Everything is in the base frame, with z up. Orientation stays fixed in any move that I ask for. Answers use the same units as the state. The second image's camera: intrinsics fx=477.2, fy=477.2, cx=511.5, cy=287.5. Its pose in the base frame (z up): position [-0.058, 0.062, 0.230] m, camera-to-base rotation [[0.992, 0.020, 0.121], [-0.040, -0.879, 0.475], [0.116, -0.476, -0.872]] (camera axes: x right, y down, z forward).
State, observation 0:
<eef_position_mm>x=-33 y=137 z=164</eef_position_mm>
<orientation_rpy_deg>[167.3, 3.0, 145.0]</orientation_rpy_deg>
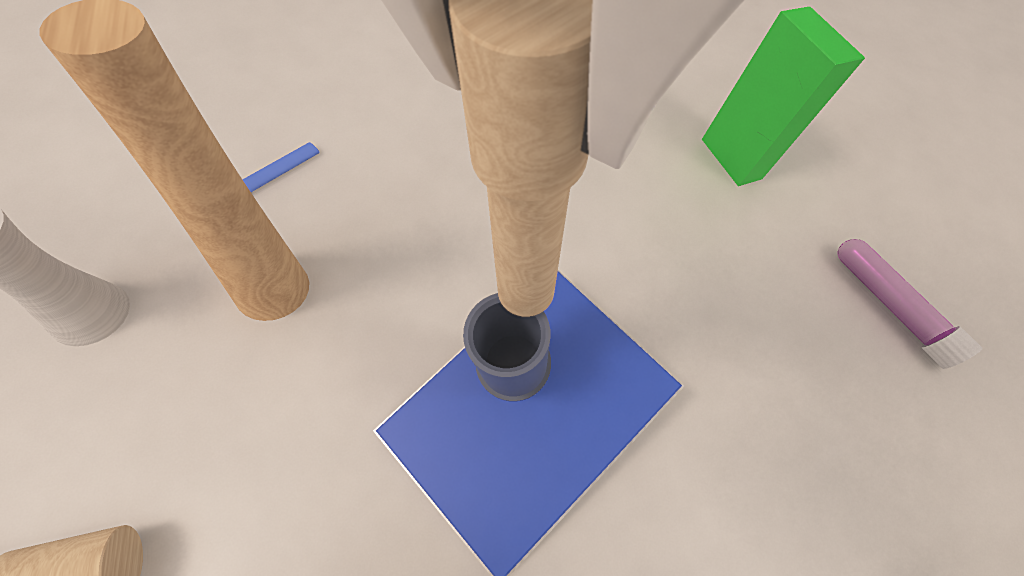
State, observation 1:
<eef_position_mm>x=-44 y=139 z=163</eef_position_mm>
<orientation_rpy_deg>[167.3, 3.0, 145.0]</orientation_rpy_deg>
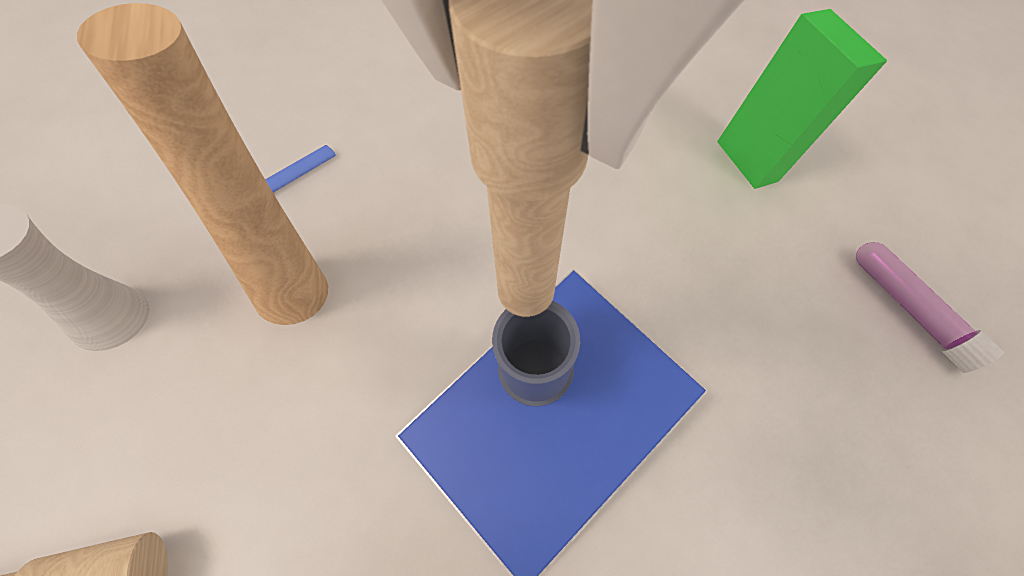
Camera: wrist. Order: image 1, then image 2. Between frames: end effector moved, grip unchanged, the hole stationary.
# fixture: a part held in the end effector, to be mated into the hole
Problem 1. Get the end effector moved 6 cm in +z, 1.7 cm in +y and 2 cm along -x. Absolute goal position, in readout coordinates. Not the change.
x=-64 y=156 z=223
